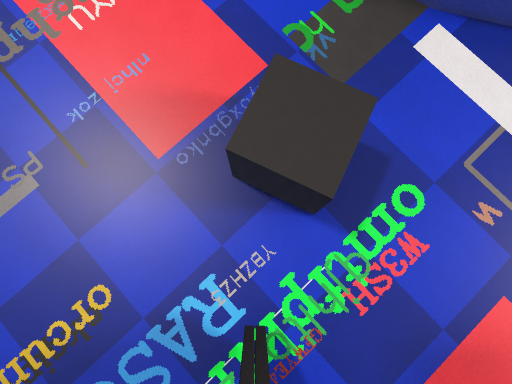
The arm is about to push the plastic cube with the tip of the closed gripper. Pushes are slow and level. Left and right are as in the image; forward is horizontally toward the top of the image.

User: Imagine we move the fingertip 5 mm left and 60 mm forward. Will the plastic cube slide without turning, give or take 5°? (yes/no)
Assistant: no

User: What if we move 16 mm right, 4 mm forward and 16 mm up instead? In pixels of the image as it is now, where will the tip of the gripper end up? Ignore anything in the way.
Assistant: (311, 334)

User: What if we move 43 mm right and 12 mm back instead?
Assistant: (393, 377)
